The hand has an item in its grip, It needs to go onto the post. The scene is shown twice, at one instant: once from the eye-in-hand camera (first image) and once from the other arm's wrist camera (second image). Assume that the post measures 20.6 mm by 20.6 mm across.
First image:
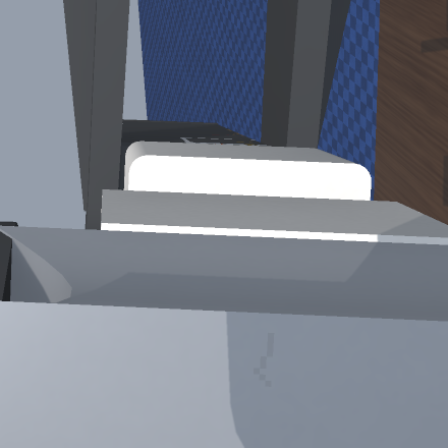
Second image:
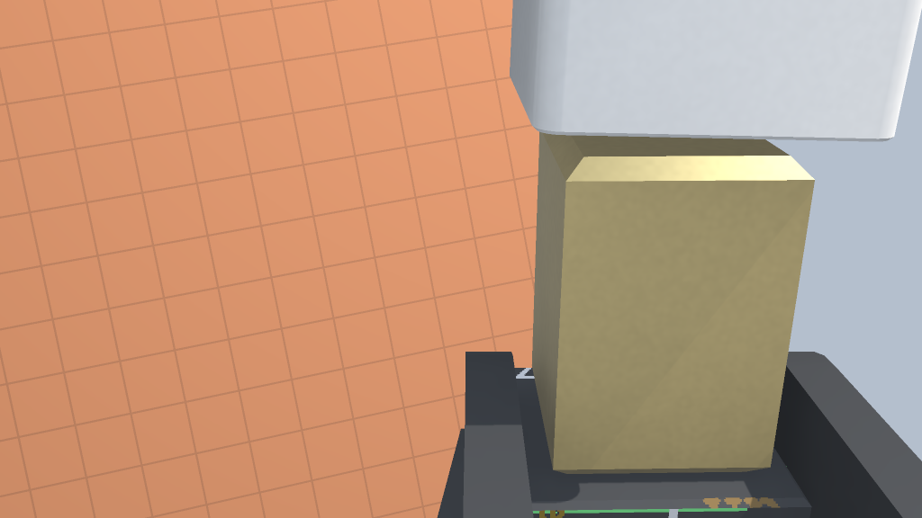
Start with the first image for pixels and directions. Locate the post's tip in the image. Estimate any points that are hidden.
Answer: [217, 257]
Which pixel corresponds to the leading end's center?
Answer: [221, 243]
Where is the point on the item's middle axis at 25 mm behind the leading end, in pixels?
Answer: [248, 284]
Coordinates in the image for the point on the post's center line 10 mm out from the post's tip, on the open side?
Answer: [228, 272]
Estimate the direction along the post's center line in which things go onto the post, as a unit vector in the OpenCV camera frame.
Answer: [0.01, -0.09, 1.00]
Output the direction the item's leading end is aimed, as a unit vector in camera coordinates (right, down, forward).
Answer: [0.03, -0.09, 1.00]
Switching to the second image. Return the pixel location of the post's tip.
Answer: [662, 133]
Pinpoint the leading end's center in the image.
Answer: [673, 103]
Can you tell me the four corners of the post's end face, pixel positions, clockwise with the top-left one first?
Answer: [558, 114], [726, 113], [790, 155], [584, 156]
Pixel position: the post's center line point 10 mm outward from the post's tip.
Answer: [672, 21]
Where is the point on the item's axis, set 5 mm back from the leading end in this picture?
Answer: [680, 45]
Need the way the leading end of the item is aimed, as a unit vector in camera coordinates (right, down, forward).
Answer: [-0.03, 0.93, 0.36]
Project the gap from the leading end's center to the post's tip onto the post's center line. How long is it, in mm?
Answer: 3 mm
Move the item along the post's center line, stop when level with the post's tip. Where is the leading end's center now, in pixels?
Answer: [670, 139]
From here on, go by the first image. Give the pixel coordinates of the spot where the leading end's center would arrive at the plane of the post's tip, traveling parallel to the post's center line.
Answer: [218, 239]
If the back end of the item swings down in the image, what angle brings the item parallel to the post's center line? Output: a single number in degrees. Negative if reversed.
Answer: 0
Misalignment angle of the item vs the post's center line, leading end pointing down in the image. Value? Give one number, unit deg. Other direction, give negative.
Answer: 0
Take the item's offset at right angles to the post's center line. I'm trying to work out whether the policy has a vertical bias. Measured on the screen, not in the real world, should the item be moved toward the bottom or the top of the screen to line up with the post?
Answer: Bottom
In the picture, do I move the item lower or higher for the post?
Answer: Move it lower in the picture.
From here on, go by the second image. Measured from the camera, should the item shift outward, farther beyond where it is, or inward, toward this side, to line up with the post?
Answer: Outward
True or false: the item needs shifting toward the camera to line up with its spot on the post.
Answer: False
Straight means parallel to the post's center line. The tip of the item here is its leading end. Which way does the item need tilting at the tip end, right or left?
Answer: Right
